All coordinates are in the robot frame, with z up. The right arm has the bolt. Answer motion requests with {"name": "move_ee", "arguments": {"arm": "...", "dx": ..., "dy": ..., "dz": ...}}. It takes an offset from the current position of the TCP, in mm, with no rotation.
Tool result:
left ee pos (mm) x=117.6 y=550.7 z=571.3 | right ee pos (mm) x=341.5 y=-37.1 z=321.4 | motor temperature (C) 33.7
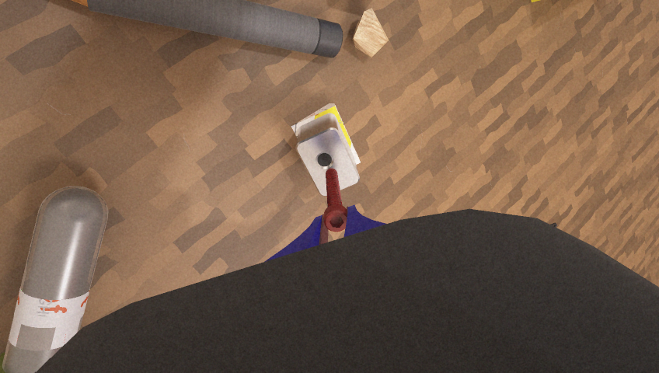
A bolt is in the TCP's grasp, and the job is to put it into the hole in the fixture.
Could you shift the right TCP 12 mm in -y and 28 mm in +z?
{"name": "move_ee", "arguments": {"arm": "right", "dx": 0.0, "dy": -12.0, "dz": 28.0}}
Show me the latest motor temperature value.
33.7 C
